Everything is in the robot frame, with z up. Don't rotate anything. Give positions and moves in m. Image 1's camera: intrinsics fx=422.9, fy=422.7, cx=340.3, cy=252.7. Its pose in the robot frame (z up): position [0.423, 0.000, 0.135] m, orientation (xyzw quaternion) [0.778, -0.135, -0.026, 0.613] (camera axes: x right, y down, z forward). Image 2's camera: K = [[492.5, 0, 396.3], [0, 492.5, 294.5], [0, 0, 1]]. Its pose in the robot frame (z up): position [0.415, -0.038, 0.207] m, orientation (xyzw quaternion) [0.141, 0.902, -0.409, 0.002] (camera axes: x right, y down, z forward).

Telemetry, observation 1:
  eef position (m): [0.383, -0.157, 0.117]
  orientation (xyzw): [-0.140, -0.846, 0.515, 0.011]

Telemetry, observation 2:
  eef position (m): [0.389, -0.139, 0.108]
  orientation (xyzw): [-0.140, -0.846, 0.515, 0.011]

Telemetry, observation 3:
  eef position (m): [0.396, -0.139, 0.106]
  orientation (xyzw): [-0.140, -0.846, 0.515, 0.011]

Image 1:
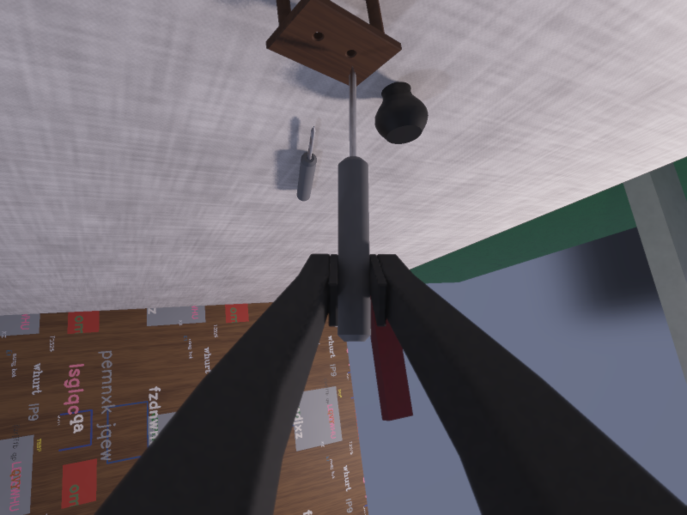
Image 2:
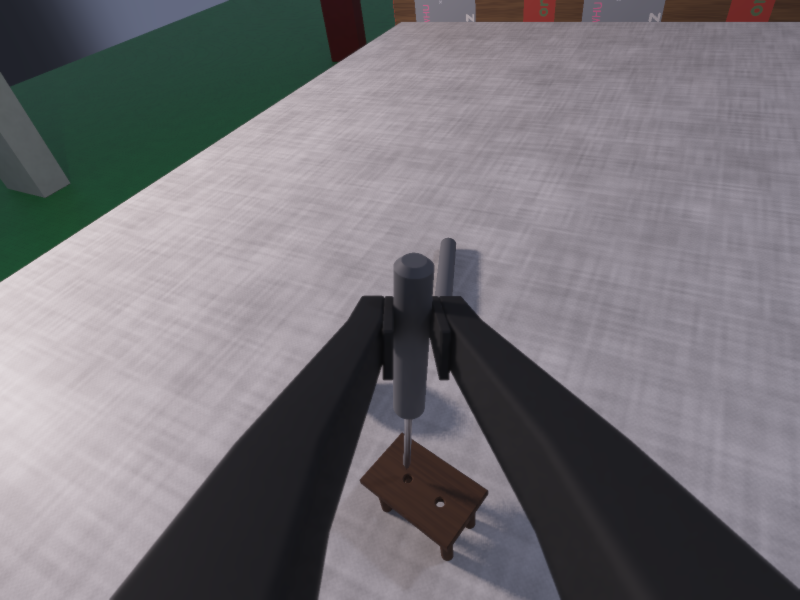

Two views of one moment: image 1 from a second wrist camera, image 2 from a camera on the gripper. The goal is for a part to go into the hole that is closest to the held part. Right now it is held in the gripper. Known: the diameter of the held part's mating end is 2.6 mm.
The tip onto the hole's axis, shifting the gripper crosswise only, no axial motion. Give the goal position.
[0.396, -0.138, 0.106]
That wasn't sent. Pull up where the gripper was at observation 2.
[0.389, -0.139, 0.108]
